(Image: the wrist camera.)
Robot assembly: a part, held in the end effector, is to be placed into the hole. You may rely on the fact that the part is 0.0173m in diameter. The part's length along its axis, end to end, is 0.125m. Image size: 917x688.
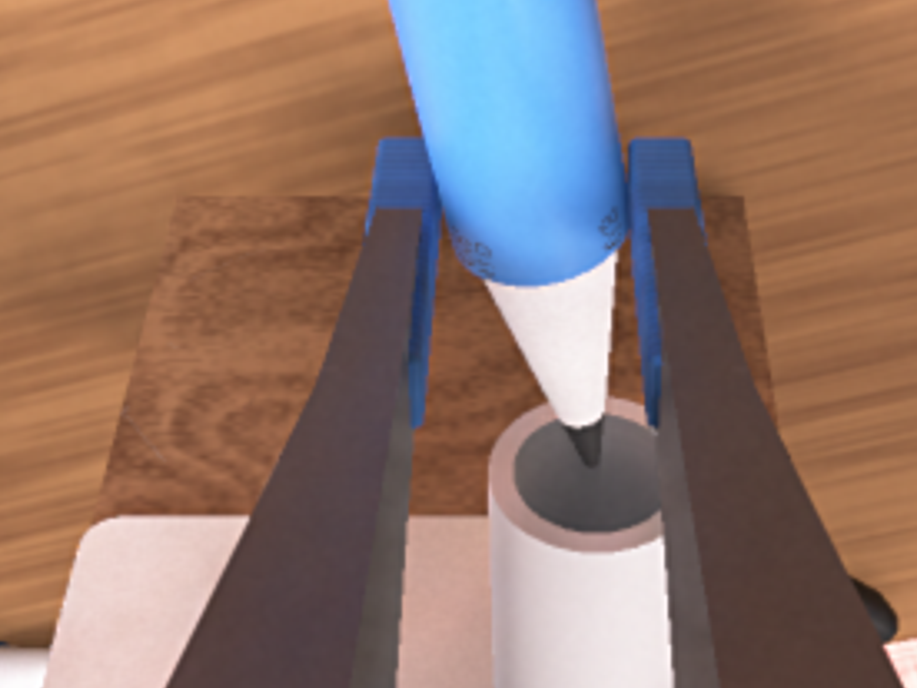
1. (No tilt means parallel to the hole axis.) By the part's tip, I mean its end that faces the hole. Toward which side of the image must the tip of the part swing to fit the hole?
Left
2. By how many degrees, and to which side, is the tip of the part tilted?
9° to the right
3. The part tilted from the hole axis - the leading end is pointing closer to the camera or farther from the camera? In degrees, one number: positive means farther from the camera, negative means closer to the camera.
4
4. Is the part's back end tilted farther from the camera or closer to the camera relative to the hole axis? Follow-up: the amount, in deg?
closer, 4°
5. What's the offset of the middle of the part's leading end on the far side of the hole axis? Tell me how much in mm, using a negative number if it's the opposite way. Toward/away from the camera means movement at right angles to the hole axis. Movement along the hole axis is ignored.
-1
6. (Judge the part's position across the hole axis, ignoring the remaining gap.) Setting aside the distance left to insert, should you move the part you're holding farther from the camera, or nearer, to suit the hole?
Farther
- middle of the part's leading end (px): [591, 461]
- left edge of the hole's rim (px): [513, 468]
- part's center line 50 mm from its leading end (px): [515, 101]
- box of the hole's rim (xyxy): [513, 413, 675, 533]
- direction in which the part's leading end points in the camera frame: [0.16, 0.74, 0.65]
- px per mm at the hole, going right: 9.2
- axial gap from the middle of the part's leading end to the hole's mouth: 2 mm
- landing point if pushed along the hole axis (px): [591, 477]
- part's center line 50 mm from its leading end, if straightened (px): [603, 77]
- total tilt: 10°
